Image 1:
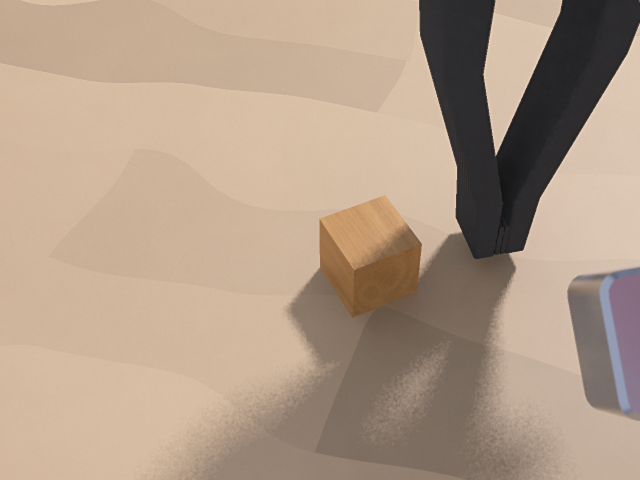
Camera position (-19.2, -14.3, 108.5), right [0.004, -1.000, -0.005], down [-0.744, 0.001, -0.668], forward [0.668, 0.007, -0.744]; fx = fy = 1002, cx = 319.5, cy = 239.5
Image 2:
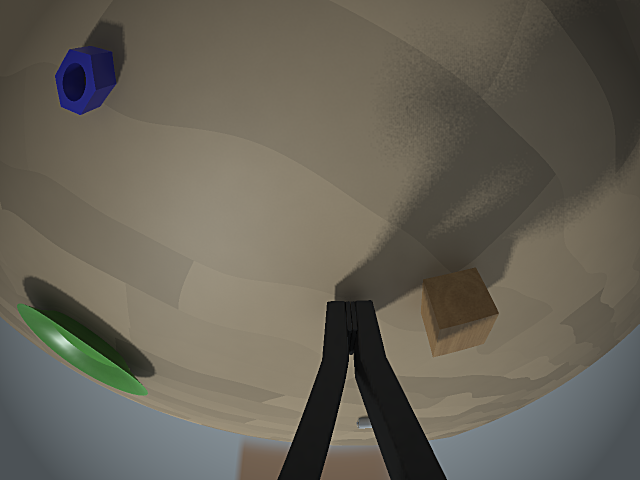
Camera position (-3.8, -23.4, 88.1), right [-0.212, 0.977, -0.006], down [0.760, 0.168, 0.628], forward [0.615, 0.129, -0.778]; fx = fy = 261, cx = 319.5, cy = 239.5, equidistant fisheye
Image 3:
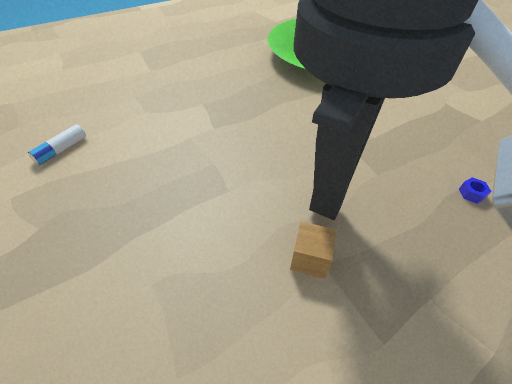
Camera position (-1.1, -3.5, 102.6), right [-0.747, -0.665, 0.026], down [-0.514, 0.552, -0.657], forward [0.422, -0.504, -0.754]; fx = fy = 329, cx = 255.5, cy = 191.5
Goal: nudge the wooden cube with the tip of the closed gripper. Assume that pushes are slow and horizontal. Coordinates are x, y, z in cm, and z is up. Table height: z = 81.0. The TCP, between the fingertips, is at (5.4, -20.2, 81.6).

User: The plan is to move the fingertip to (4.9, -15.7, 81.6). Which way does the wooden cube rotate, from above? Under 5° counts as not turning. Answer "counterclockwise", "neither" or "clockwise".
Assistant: counterclockwise
